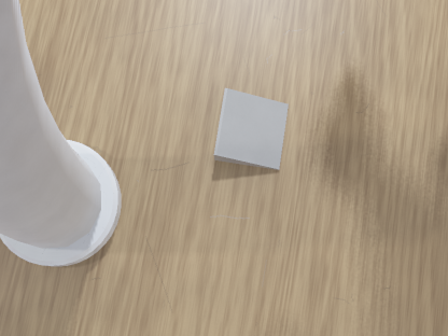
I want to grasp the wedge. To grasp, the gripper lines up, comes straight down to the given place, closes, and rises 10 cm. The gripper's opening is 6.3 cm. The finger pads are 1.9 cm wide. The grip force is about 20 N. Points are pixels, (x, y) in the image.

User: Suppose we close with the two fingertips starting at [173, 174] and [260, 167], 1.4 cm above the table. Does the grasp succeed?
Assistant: No.
